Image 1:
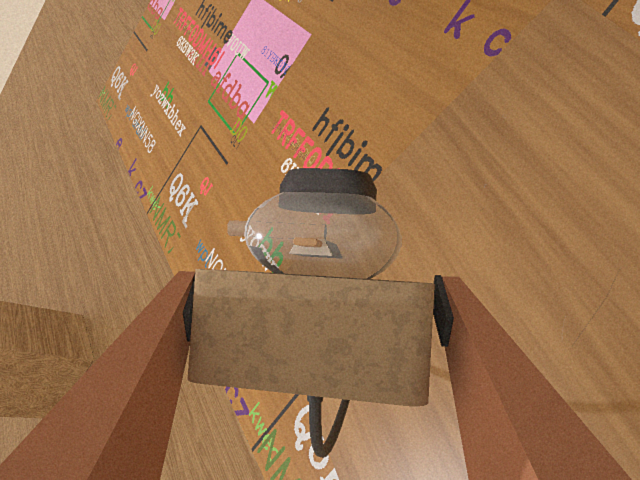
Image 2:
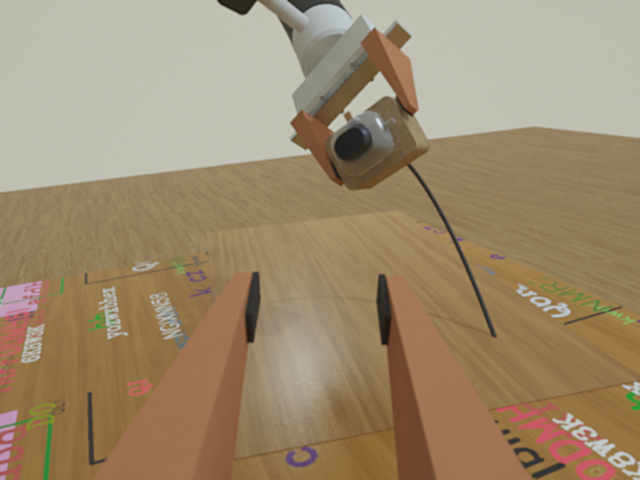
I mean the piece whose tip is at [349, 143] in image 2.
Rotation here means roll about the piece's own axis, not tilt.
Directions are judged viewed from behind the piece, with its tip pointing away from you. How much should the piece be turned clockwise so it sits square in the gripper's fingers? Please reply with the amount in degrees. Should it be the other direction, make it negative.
11
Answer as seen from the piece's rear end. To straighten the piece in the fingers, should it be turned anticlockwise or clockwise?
Clockwise
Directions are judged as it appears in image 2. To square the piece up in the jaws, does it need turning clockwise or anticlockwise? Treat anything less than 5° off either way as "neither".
Anticlockwise
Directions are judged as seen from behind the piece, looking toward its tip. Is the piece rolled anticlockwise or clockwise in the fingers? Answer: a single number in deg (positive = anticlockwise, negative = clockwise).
11
